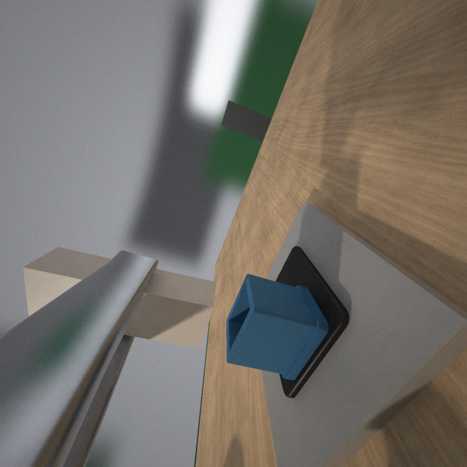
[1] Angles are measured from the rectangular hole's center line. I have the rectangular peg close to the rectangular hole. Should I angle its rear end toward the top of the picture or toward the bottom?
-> Top
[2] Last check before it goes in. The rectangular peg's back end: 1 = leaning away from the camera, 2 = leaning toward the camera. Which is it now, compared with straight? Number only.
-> 1
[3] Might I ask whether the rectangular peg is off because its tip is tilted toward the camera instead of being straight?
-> Yes
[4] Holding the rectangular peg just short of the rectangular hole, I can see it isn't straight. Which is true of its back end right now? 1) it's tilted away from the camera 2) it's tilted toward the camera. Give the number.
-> 1
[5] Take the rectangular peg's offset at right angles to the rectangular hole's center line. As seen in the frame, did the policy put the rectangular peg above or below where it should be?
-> Below
